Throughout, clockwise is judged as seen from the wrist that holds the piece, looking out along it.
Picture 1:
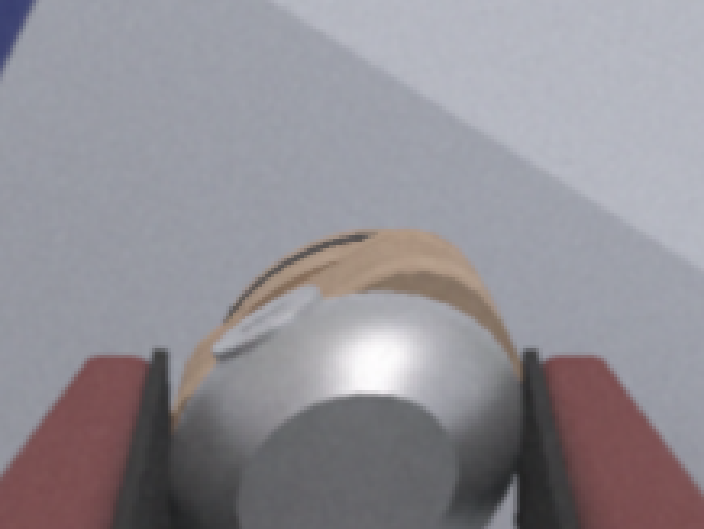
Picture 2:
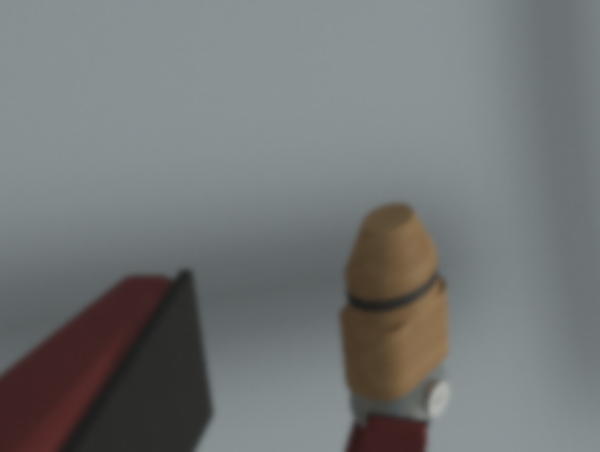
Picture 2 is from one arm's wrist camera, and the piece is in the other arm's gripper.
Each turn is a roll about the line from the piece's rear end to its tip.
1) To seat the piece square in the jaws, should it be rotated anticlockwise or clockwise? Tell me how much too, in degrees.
31° clockwise
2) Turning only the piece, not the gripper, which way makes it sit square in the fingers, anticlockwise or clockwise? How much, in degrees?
31° clockwise
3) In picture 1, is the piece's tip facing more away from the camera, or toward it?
Away
